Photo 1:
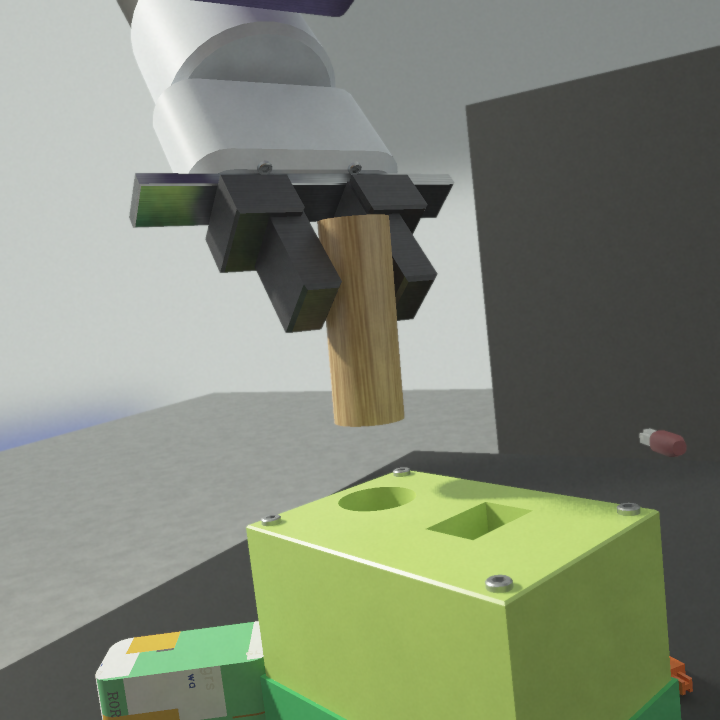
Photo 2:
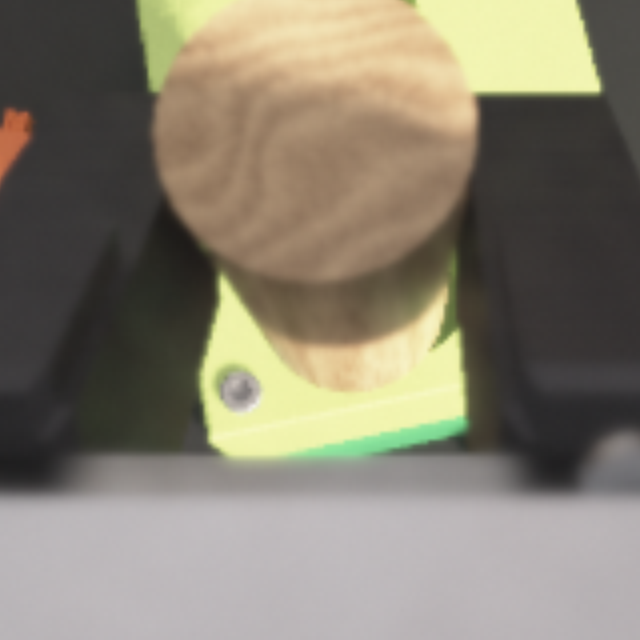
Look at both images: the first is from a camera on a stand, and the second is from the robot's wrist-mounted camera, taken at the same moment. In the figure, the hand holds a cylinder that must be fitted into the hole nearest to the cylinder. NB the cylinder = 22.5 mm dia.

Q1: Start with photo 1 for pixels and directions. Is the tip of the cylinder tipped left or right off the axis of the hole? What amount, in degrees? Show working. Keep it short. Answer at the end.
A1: Tip at (369, 419)
50 mm back along its center line: (356, 262)
If it were straight, that would be at (351, 263)
The difference has a component of 5.0 px right
At about 3.19 px/mm, that's 5.0 / 3.19 = 1.6 mm
Its tail end leans asin(1.6 / 50) = 2° that way, so its tip points left
So: Left, 2°

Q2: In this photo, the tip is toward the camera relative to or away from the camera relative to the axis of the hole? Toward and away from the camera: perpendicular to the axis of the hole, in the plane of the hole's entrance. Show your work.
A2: Photo 1: tip at (369, 419), hole at (377, 498)
Photo 2: tip at (351, 300), hole at (388, 276)
Let g be the gap along the axis, d the offset away from photo 1's camera, and s the offset to the right in photo 1
s ≈ 0.5 mm
In photo 1 it looks 24.9 mm out along the axis: 0.96 g + 0.29 d = 24.9
In photo 2 it looks -3.5 mm out along the axis: 0.22 g - 0.9 d + 0.38 s = -3.5
Solving: g = 23.0 mm, d = 9.7 mm
So: Away

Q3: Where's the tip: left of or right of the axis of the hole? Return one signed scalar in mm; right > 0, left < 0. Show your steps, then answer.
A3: Tip at (369, 419), hole at (377, 498)
Gap along the axis ≈ 23.1 mm
Pushed straight in, it lands at (377, 489)
Its miss has a component of 1.5 px right
Scale that way ≈ 3.15 px/mm
Offset = 1.5 / 3.15 = 0.5 mm
So: 0.5

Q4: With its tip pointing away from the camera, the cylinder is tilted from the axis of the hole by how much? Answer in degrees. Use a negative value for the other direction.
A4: -1
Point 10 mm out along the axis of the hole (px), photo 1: (373, 467)
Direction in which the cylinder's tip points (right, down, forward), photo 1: [0.08, 0.99, 0.09]
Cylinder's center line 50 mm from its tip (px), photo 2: (327, 180)
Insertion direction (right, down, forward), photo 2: [-0.04, 0.28, 0.96]
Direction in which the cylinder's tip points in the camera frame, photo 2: [0.00, 0.28, 0.96]
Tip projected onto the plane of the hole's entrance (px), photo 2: (351, 332)

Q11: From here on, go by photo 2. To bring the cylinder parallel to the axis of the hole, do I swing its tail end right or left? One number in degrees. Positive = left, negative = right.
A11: -2

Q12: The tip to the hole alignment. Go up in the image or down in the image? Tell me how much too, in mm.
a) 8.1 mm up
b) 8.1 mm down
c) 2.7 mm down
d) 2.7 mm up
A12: a
